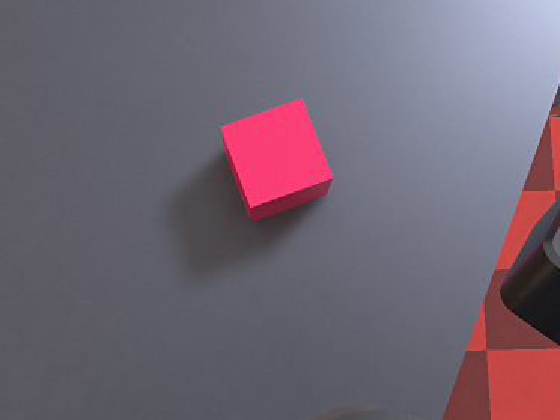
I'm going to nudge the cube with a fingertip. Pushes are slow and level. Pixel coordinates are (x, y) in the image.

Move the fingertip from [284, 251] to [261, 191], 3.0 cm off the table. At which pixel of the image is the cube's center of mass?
[275, 162]

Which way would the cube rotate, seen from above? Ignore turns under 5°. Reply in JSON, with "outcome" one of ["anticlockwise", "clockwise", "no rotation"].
{"outcome": "clockwise"}
